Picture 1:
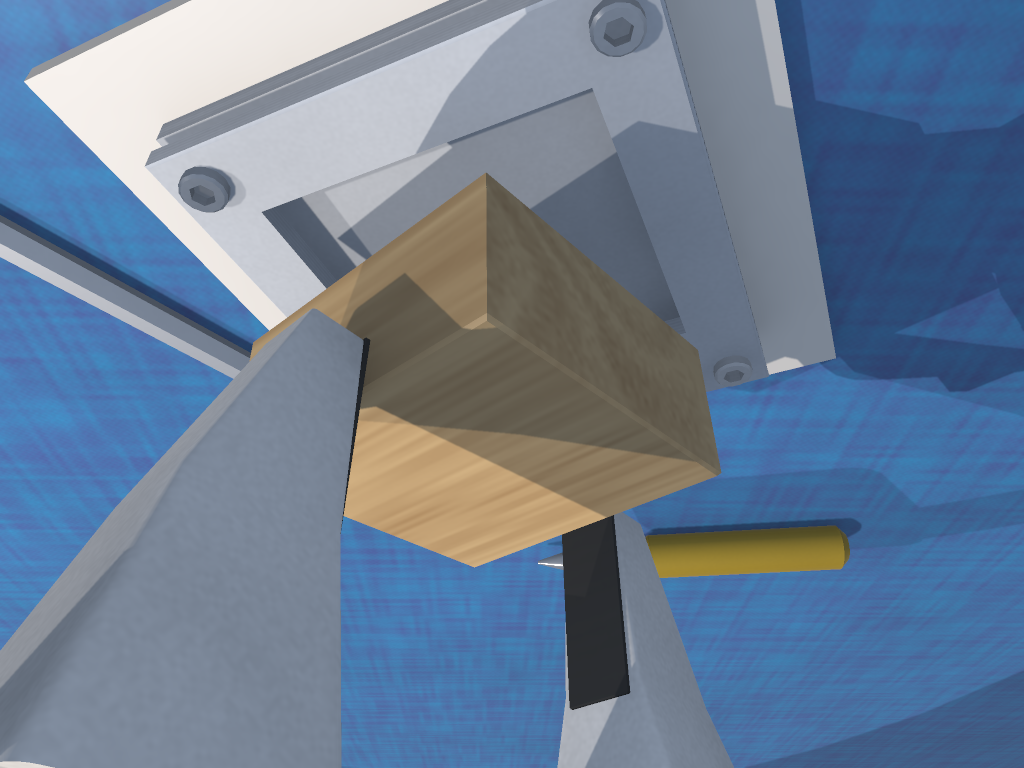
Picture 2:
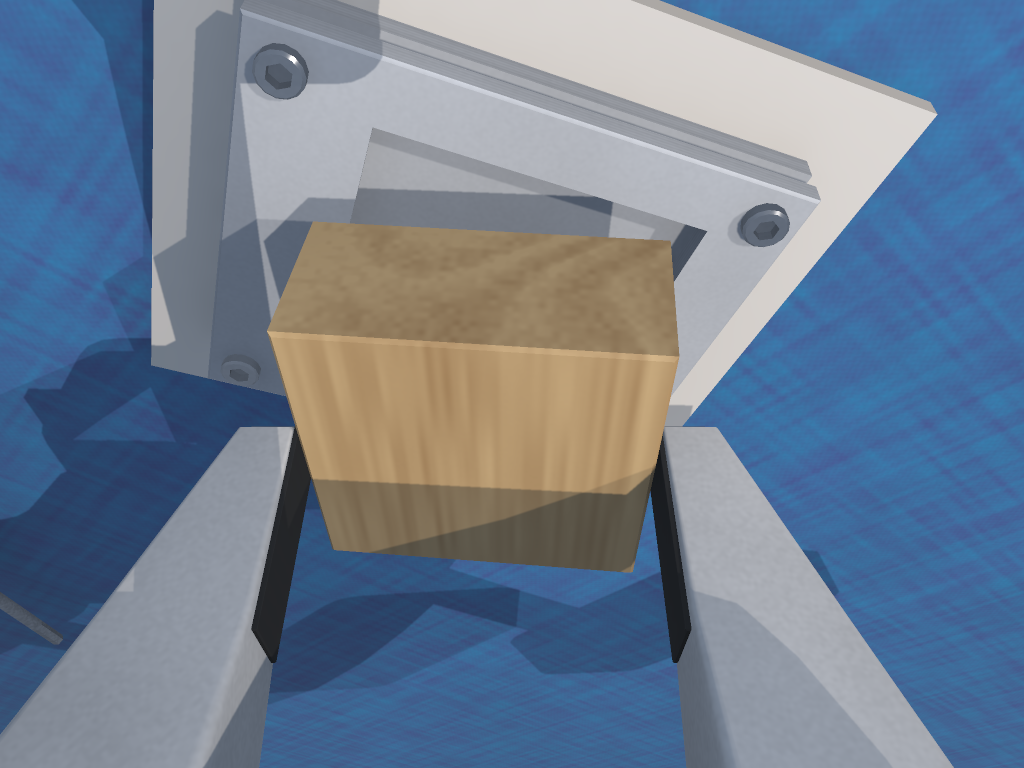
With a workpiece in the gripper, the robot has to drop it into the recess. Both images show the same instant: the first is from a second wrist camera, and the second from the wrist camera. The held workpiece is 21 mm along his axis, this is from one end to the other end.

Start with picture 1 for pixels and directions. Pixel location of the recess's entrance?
[491, 277]
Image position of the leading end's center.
[479, 343]
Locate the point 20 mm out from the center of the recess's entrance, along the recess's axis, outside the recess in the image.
[490, 382]
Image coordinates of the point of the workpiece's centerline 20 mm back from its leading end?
[479, 468]
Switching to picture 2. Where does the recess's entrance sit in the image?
[493, 304]
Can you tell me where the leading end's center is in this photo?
[492, 355]
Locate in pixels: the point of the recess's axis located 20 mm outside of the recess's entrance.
[486, 403]
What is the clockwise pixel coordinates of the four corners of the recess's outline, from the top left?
[372, 127], [707, 231], [577, 427], [316, 364]
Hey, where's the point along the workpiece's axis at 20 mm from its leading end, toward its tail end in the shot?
[476, 466]
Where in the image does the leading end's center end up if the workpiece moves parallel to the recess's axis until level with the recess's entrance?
[496, 296]
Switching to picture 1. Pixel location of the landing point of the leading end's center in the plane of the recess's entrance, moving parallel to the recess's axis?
[480, 281]
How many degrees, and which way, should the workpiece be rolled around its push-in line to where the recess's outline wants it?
19° clockwise.
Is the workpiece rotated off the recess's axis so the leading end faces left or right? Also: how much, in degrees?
left, 1 degree
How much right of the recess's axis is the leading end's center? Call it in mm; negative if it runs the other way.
-2
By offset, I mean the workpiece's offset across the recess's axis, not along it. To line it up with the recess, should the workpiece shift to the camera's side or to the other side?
the camera's side
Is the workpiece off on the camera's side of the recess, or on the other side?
the other side
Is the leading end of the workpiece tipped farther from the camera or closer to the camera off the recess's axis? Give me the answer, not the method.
closer
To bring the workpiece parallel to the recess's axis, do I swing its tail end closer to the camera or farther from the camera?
closer
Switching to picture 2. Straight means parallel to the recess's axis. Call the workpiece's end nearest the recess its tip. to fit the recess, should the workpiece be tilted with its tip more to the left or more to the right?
left
